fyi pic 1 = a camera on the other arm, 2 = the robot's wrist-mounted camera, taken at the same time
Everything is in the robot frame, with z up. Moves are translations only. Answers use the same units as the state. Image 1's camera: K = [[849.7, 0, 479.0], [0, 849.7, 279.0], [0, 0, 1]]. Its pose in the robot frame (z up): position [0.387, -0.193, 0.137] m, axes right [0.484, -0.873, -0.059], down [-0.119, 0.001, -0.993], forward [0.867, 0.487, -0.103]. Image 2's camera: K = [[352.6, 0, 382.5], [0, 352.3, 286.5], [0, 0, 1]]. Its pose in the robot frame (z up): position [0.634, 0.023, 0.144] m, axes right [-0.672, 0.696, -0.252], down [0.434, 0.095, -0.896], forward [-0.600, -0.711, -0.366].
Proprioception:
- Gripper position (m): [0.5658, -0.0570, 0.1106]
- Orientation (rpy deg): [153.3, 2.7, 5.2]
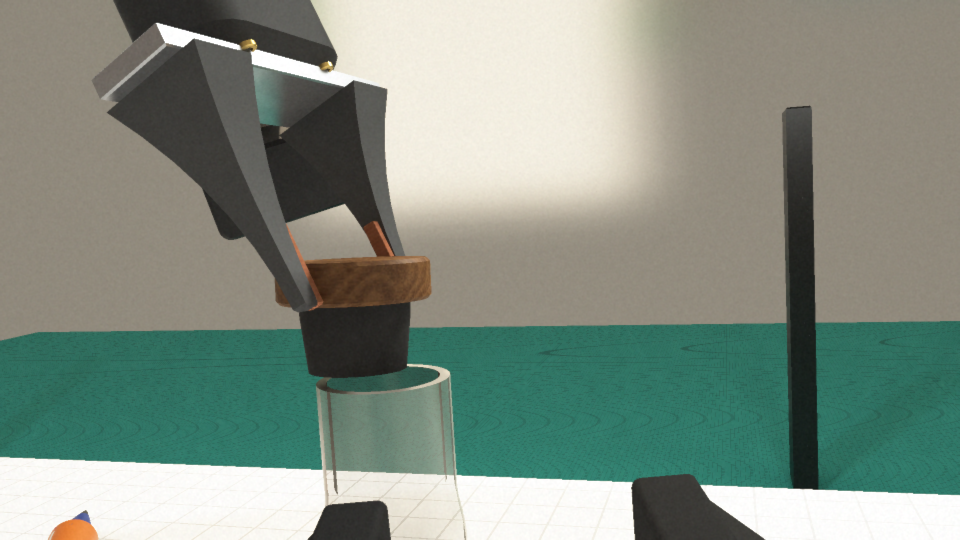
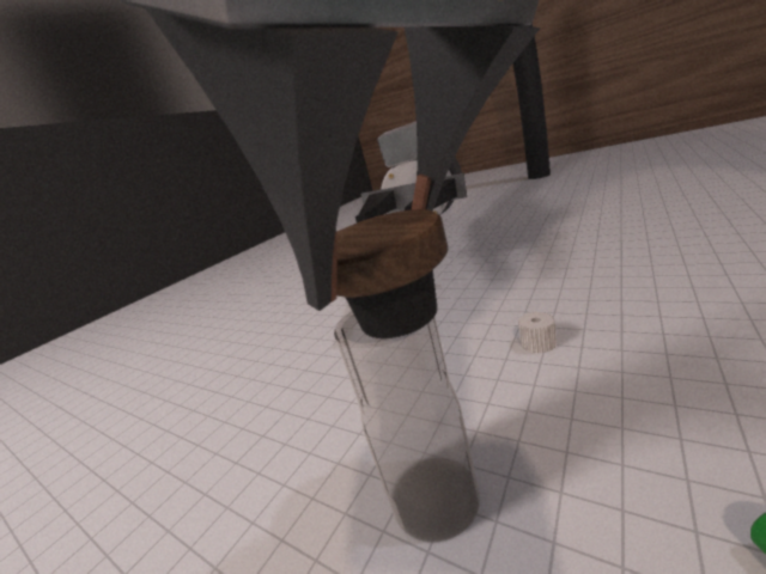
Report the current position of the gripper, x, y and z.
[0.5658, -0.0570, 0.1106]

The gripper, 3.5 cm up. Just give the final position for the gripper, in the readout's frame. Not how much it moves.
[0.5658, -0.0570, 0.1456]

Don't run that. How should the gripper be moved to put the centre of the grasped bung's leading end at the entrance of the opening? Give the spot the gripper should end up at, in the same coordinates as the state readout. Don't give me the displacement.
[0.5666, -0.0645, 0.1084]
